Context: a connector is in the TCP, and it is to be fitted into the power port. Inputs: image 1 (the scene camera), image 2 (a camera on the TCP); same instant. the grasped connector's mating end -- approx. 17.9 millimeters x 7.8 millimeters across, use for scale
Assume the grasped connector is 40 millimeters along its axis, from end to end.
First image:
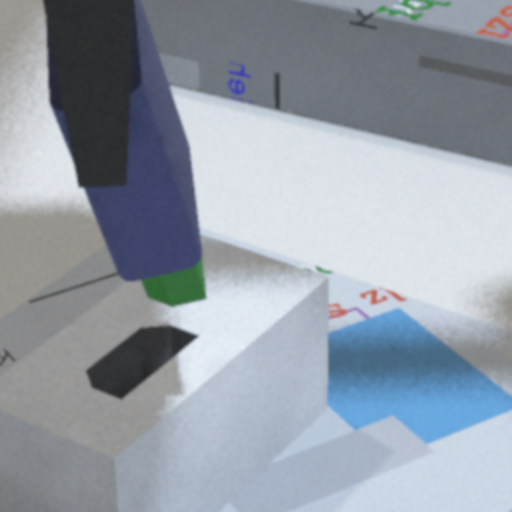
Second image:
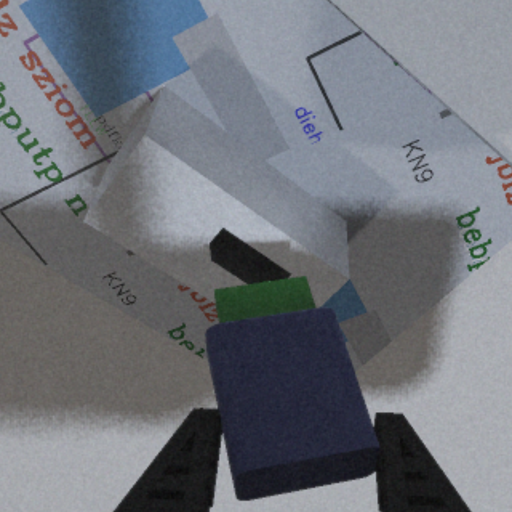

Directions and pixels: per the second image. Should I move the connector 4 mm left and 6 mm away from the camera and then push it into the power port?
No. Tilt the connector's back end 16 degrees left and 12 degrees towards the camera, pivoting on its tip. Twist it 38 degrees clockwise, as seen from its back end. Then make that move, and guide it straight in.
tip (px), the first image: (173, 258)
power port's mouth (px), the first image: (137, 357)
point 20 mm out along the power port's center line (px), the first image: (131, 235)
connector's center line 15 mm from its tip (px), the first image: (144, 180)
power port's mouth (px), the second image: (246, 263)
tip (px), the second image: (260, 295)
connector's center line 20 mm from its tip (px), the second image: (282, 378)
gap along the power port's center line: 19 mm
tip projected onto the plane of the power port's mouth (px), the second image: (265, 242)
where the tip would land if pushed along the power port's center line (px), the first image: (177, 372)

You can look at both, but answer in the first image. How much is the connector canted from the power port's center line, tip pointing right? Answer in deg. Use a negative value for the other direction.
13
